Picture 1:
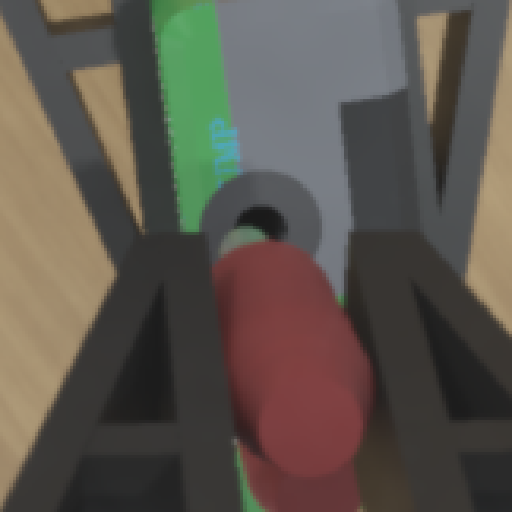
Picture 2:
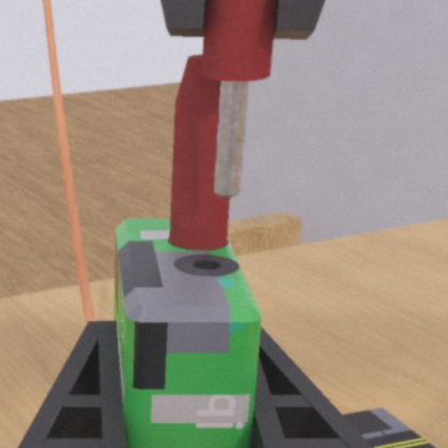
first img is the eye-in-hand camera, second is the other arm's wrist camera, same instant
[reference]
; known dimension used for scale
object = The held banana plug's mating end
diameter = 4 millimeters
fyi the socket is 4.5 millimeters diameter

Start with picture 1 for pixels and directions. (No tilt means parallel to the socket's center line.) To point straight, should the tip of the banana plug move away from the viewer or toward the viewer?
toward
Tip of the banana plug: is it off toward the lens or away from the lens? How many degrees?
Away from the lens, 4°
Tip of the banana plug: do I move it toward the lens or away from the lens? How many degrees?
Toward the lens, 4°
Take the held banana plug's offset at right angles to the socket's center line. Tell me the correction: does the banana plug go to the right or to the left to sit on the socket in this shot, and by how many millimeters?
To the right, 1.7 millimeters
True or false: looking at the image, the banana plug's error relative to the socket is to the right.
False
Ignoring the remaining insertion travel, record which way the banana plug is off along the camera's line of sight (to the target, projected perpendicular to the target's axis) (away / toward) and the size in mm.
Toward, 2.6 mm
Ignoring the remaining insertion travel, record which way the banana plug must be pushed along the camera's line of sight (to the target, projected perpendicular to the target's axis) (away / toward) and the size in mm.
Away, 2.6 mm
